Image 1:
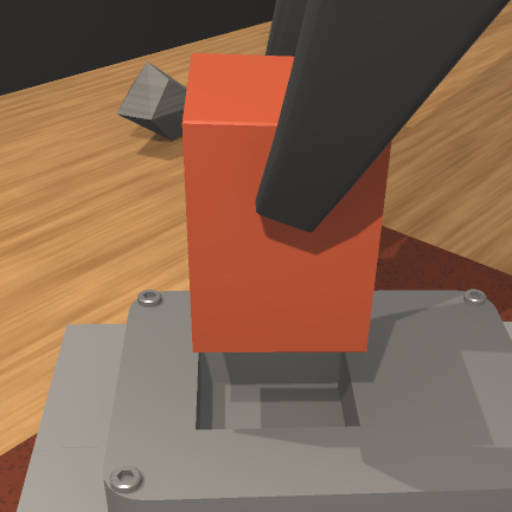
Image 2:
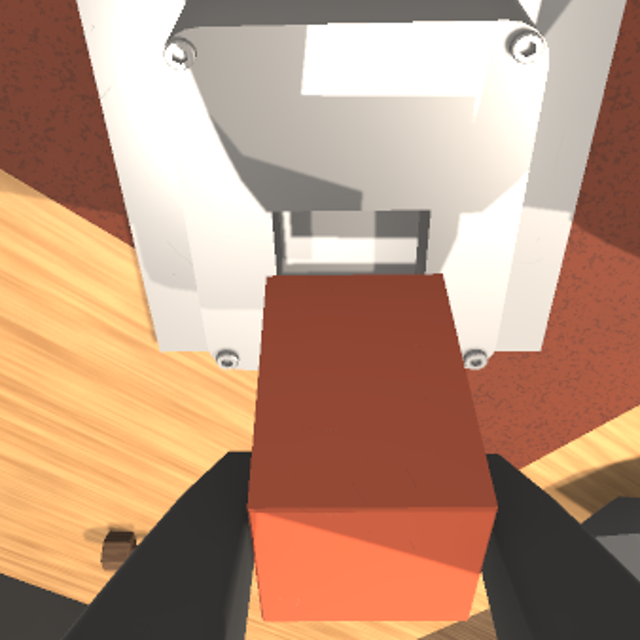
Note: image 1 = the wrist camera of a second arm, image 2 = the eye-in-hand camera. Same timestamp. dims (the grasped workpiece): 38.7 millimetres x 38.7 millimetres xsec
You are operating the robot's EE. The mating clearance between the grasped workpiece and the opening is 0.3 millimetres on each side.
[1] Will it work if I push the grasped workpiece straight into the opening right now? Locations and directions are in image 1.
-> Yes. It's lined up and straight, so slide it straight in.
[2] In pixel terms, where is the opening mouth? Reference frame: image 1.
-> (274, 377)
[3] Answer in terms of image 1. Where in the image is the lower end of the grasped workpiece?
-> (277, 304)
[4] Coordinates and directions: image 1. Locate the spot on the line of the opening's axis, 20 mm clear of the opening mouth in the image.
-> (276, 312)
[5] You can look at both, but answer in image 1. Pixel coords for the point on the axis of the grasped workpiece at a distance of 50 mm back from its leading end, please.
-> (283, 102)
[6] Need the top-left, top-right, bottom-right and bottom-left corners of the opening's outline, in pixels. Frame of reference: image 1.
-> (199, 333), (341, 332), (360, 426), (195, 429)
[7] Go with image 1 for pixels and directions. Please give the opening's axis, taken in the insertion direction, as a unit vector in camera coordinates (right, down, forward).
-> [-0.06, 0.80, 0.60]
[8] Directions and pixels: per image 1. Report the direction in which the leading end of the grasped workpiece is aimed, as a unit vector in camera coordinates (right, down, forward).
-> [-0.06, 0.79, 0.61]
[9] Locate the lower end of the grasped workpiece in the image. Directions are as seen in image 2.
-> (352, 334)
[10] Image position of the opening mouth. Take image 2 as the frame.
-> (350, 270)
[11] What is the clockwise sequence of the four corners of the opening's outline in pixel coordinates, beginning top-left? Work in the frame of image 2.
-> (271, 211), (431, 209), (420, 322), (280, 323)
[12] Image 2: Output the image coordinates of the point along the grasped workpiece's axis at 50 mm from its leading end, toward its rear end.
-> (367, 552)
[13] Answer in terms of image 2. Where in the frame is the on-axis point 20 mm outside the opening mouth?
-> (352, 327)
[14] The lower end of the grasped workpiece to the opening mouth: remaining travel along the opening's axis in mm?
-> 22.3 mm
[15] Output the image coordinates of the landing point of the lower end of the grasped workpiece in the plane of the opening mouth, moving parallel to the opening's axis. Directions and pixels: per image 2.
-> (350, 270)
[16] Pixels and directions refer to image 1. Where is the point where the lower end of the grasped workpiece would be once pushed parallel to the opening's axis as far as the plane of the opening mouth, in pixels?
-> (274, 376)
